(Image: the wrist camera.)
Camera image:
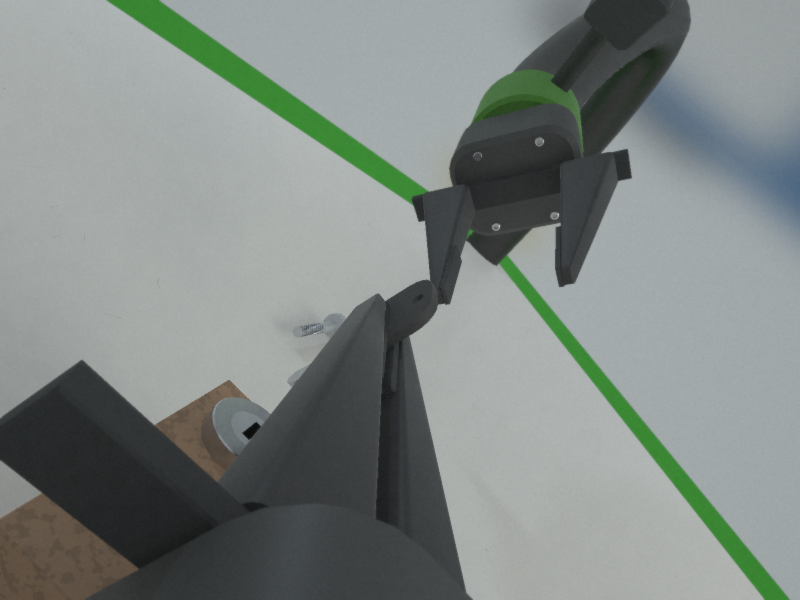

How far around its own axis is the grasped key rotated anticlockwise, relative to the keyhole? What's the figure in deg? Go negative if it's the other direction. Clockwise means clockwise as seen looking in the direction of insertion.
21
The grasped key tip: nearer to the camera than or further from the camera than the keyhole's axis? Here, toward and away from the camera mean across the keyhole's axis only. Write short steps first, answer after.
Tip at (289, 382), keyhole at (252, 430)
Gap along the axis ≈ 3.7 mm
Pushed straight in, it lands at (282, 389)
Its miss has a component of 50.4 px further from the camera
Scale that way ≈ 1.88 px/mm
Offset = 50.4 / 1.88 = 26.8 mm
=> further
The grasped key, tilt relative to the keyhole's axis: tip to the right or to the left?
left
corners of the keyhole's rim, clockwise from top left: (241, 433), (256, 421), (263, 428), (249, 440)
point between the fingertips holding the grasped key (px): (382, 316)
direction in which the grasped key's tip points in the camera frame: [-0.81, 0.50, 0.29]
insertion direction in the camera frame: [-0.65, 0.70, 0.30]
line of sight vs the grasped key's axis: 61 degrees
